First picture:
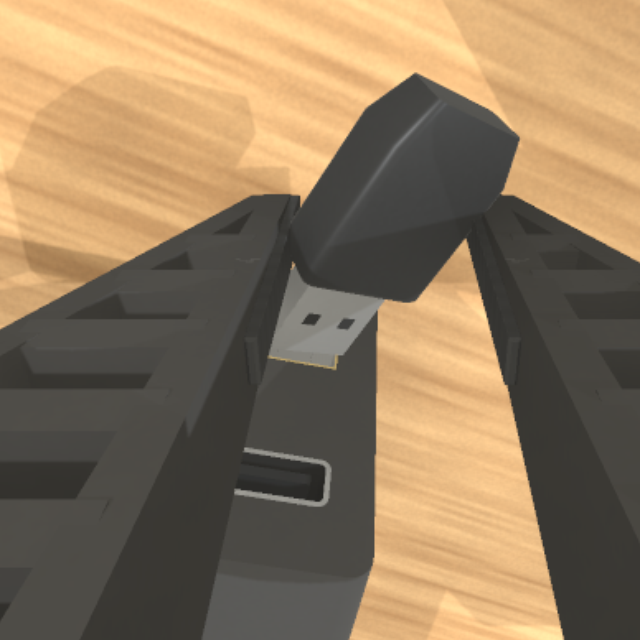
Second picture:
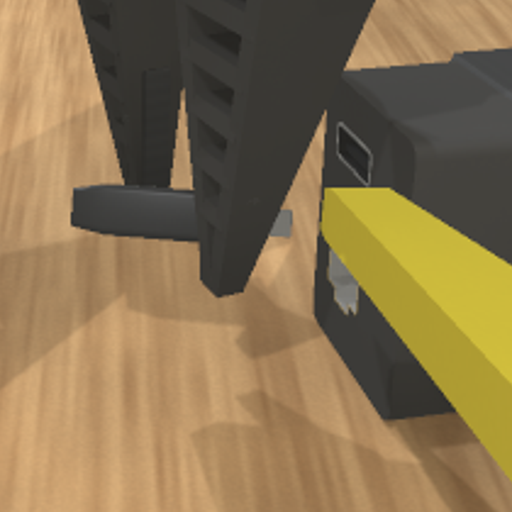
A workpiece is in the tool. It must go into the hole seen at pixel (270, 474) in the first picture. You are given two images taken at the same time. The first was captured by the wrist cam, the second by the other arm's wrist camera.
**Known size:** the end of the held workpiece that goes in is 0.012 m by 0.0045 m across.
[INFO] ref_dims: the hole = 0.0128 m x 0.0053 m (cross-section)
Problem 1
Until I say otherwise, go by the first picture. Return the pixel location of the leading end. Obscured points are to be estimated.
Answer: x=300, y=339
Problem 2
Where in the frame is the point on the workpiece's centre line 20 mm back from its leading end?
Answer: x=385, y=222
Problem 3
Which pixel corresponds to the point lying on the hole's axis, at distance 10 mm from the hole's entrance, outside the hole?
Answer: x=283, y=409
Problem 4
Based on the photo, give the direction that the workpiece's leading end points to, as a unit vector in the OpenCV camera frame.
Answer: [-0.54, 0.77, 0.33]
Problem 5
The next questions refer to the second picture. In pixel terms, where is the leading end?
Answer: x=291, y=224
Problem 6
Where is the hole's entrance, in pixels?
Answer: x=353, y=153
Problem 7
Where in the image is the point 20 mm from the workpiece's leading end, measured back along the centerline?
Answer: x=173, y=215
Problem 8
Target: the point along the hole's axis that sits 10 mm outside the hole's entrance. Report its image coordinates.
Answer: x=295, y=158
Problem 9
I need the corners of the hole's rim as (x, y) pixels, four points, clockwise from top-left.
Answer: x=339, y=123, x=370, y=155, x=368, y=184, x=337, y=151
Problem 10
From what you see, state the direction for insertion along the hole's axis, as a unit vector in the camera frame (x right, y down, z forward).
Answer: [0.99, -0.08, 0.12]
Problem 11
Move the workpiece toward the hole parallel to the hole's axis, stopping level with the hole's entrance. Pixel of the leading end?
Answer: x=347, y=218
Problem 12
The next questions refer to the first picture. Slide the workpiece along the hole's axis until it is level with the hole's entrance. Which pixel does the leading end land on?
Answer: x=287, y=399
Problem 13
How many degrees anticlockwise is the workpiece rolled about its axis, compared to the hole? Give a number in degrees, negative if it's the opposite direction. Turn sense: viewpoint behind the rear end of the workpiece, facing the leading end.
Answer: +29
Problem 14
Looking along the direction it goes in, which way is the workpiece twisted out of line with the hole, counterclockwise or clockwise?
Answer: It's twisted 29° counterclockwise out of line.
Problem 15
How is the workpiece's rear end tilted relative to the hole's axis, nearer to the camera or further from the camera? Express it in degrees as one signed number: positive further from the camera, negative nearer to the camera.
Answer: 0
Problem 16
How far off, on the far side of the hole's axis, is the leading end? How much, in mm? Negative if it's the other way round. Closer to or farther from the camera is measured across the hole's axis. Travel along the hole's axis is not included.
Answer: +12.4
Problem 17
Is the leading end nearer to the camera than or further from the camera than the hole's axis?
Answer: Further
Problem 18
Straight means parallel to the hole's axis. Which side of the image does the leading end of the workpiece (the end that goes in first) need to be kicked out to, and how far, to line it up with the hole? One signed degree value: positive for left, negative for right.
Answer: -20°
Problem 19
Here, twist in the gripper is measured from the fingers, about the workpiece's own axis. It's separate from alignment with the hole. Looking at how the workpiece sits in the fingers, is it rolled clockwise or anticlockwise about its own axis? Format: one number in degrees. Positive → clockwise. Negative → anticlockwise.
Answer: -29
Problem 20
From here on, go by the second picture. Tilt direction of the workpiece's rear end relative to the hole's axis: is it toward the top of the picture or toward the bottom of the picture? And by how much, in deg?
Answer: 10° up
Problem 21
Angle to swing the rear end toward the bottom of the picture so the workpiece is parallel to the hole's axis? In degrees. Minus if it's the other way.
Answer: +10
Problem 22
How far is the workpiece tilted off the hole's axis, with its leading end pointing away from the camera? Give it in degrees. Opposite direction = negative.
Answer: -18
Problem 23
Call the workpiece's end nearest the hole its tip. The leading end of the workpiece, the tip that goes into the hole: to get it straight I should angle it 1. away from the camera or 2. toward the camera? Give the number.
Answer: 1
